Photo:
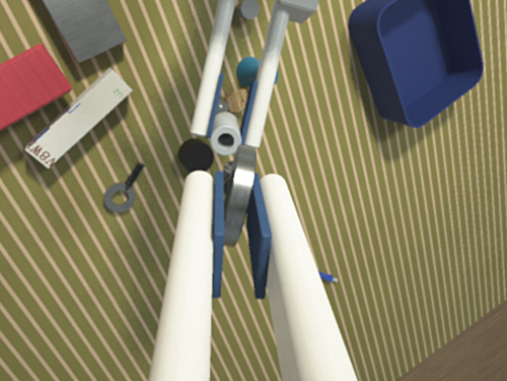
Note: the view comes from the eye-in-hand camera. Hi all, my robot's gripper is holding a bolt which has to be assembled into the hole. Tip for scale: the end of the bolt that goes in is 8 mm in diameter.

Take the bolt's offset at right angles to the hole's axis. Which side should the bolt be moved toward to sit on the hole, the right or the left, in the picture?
left
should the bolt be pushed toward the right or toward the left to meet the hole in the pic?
toward the left
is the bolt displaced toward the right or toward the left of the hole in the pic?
toward the right
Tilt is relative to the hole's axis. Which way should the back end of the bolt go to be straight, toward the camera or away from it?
Away from the camera, by 8.9°.
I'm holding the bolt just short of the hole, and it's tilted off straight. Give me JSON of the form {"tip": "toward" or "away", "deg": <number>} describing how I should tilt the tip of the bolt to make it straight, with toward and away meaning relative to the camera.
{"tip": "toward", "deg": 8.9}
